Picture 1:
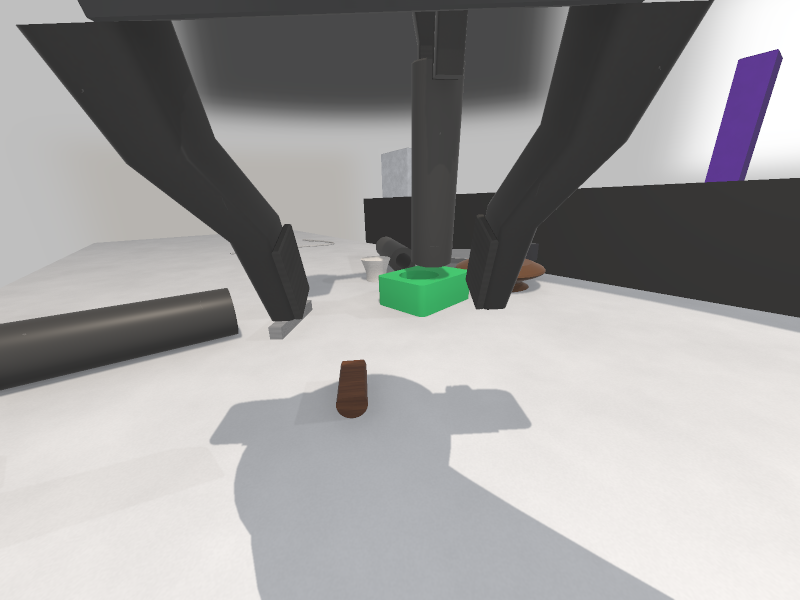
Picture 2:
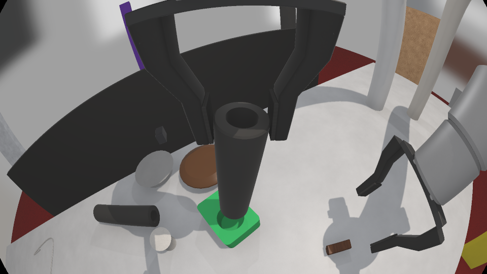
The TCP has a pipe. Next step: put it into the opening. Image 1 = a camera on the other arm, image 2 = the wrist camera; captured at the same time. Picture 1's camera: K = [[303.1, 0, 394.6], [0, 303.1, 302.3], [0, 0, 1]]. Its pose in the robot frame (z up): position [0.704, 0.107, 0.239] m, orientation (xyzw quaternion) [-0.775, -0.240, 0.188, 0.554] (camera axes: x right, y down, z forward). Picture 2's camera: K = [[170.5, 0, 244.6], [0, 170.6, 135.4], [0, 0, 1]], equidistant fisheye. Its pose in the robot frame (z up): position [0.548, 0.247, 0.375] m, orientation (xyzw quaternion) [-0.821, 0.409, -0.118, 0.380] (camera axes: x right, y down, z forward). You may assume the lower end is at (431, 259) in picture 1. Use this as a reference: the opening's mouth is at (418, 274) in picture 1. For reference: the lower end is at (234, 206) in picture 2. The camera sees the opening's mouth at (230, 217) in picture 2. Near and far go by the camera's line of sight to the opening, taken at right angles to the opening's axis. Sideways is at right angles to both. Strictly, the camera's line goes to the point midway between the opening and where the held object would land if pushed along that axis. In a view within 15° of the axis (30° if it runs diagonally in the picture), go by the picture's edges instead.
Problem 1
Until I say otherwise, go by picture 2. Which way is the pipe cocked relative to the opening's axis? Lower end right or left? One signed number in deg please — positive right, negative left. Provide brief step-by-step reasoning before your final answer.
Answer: Lower end at (234, 206)
50 mm back along its center line: (235, 185)
If it were straight, that would be at (224, 184)
The difference has a component of 9.5 px right
At about 1.11 px/mm, that's 9.5 / 1.11 = 8.6 mm
Its top leans asin(8.6 / 50) = 10° that way, so its lower end points left
=> -10
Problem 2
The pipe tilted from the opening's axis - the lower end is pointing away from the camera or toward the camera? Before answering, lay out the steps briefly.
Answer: Lower end at (234, 206)
50 mm back along its center line: (235, 185)
If it were straight, that would be at (224, 184)
The difference has a component of 5.1 px toward the camera
At about 0.94 px/mm, that's 5.1 / 0.94 = 5.4 mm
Its top leans asin(5.4 / 50) = 6° that way, so its lower end points away from the camera
=> Away
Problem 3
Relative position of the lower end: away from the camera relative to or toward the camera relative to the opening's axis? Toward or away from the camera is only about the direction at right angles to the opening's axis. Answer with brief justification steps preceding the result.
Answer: Picture 2: lower end at (234, 206), opening at (230, 217)
Picture 1: lower end at (431, 259), opening at (418, 274)
Let g be the gap along the axis, d the offset away from picture 2's camera, and s the offset to the right in picture 2
s ≈ 10.1 mm
In picture 2 it looks 9.2 mm out along the axis: 0.38 g + 0.92 d - 0.06 s = 9.2
In picture 1 it looks 12.1 mm out along the axis: 0.97 g + 0.13 d - 0.19 s = 12.1
Solving: g = 13.8 mm, d = 5.0 mm
=> Away
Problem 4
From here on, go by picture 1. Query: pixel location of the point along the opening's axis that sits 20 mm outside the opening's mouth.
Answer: (418, 251)
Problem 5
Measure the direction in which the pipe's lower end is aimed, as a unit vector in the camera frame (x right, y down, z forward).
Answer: [0.03, 0.86, 0.50]
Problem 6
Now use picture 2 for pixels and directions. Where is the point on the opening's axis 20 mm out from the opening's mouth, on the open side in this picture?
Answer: (226, 211)
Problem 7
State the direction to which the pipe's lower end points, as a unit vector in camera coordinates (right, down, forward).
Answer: [-0.09, 0.71, 0.70]
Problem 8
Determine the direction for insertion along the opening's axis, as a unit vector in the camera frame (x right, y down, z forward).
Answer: [0.12, 0.72, 0.68]
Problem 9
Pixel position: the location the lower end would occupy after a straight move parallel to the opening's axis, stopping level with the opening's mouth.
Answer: (236, 210)
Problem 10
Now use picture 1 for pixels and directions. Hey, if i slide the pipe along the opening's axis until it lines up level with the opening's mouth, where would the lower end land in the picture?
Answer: (431, 276)
